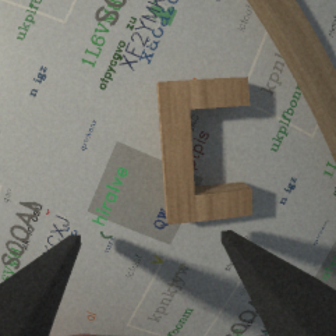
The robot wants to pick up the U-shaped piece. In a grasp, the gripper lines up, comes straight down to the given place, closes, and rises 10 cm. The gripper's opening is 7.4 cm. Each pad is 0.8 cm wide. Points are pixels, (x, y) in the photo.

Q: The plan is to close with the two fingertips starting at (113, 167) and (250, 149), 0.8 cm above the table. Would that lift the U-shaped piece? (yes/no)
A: yes
